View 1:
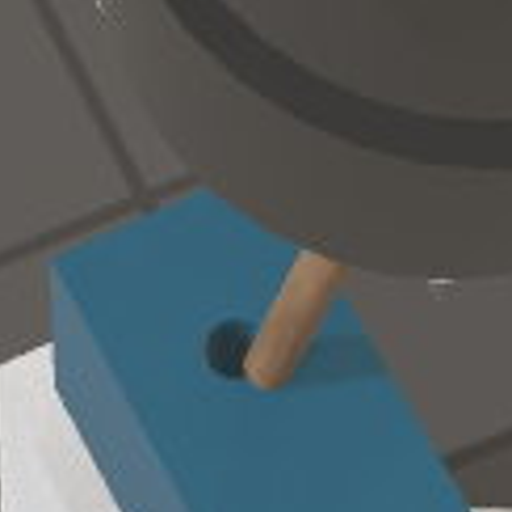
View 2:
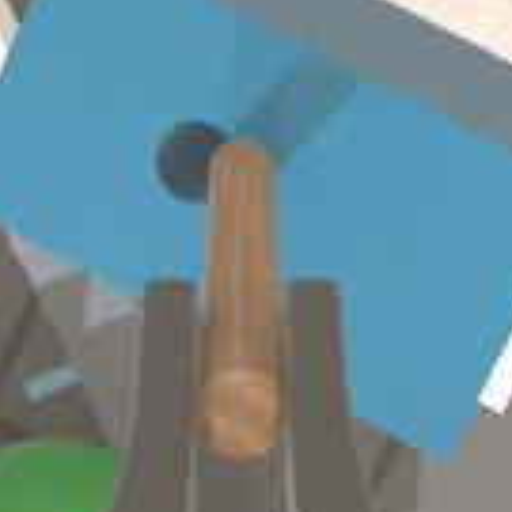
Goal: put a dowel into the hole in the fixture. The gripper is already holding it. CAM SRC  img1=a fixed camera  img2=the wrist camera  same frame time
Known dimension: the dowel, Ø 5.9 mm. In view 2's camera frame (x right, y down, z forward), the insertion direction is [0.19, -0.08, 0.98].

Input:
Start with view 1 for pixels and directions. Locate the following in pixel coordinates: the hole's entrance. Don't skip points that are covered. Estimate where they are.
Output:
(237, 349)

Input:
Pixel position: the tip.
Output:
(266, 368)

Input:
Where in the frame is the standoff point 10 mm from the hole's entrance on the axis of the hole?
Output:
(239, 310)

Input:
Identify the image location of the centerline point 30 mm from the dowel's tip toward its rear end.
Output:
(316, 277)

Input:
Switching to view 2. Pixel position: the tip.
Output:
(241, 166)

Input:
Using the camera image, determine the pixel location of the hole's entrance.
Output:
(196, 162)

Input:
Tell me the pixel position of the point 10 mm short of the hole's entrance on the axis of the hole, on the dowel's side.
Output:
(172, 189)

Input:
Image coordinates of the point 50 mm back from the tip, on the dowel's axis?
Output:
(241, 336)

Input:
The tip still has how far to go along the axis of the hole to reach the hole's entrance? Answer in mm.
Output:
1 mm

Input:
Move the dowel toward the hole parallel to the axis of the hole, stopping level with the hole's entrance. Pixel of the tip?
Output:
(242, 165)

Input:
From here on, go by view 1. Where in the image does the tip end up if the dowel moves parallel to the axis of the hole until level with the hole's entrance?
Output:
(266, 370)

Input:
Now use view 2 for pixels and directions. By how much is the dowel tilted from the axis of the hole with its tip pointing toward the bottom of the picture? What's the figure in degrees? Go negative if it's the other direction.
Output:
+1

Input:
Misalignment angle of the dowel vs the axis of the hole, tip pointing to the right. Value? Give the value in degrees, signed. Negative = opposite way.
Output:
-11

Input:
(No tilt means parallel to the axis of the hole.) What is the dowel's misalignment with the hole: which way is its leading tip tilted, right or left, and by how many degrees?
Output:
Left, 11 degrees
